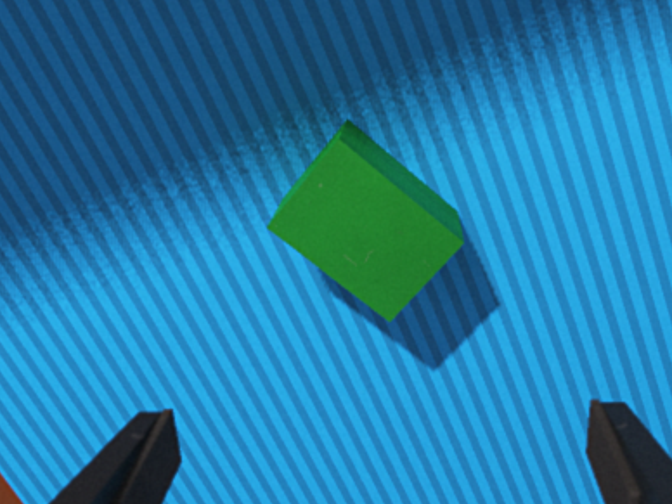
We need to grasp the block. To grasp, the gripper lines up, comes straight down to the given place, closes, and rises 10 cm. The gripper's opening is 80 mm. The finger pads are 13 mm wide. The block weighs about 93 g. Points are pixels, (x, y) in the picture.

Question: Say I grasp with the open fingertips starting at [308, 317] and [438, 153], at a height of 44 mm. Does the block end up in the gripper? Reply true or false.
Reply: false
